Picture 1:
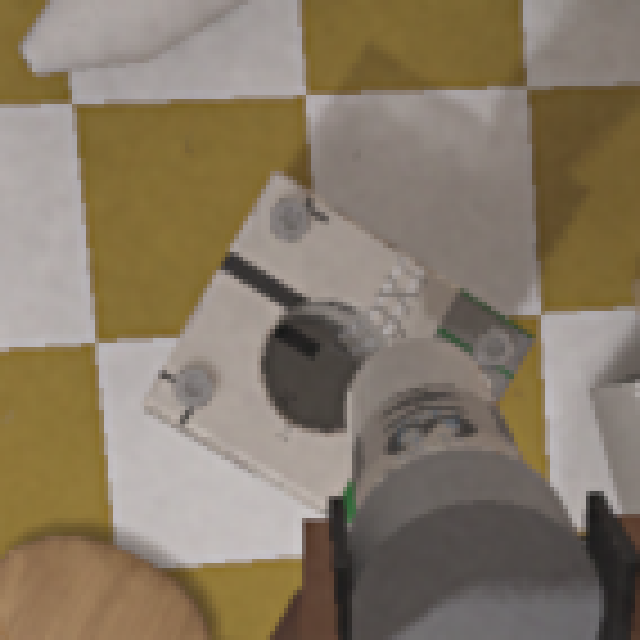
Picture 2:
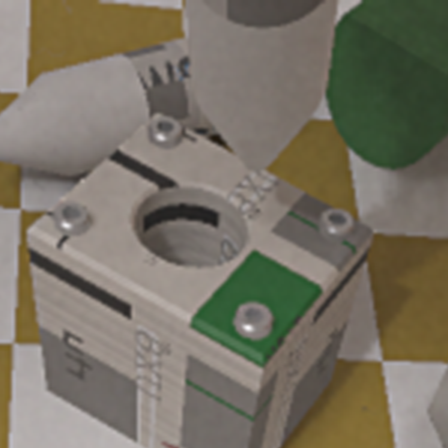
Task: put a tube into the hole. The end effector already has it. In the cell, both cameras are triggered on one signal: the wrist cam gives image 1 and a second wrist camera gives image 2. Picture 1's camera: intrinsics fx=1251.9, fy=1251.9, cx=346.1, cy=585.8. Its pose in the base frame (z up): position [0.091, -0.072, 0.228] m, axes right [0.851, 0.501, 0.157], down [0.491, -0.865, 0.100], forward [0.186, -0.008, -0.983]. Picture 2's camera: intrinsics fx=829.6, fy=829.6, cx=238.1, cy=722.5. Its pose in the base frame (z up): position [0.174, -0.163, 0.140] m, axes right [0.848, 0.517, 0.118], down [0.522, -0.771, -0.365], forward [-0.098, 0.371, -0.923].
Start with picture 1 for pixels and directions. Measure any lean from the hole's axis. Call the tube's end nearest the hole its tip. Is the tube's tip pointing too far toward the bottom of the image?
No

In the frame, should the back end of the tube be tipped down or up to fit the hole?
up

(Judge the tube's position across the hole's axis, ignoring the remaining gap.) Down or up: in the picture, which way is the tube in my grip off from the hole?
down

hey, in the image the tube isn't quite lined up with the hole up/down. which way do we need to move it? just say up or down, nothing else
up

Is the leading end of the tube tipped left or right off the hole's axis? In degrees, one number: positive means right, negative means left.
6

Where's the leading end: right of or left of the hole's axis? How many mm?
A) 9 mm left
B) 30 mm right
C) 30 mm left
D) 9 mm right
D

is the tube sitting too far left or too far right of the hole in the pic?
too far right
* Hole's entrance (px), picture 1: (327, 365)
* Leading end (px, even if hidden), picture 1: (407, 369)
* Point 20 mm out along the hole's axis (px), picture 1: (348, 355)
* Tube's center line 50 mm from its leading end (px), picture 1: (447, 513)
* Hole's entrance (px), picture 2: (191, 223)
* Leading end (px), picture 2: (256, 156)
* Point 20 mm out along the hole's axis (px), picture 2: (200, 101)
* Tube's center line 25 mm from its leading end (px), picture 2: (260, 24)
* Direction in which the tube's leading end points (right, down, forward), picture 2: [0.00, 0.00, 1.00]
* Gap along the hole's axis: 14 mm
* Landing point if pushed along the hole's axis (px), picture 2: (245, 235)
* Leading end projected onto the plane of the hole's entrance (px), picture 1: (389, 375)
